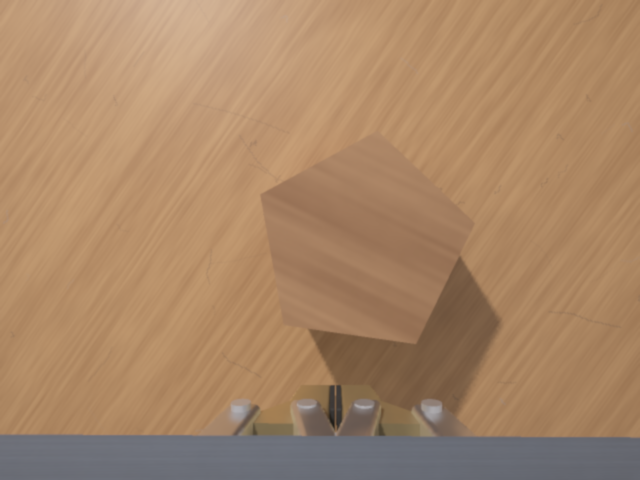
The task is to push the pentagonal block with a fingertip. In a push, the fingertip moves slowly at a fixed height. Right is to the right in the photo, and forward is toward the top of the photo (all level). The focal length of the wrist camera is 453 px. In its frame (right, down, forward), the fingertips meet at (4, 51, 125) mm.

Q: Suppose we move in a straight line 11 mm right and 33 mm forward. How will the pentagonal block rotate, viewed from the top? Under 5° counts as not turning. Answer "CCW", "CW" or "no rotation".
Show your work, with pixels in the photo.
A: The push goes from (335, 425) to (375, 304).
In the photo, it goes mostly up.
The center of mass is at (358, 242).
The push's line passes right of the center of mass.
Pushing up, right of the center of mass, turns it counterclockwise.
Answer: CCW
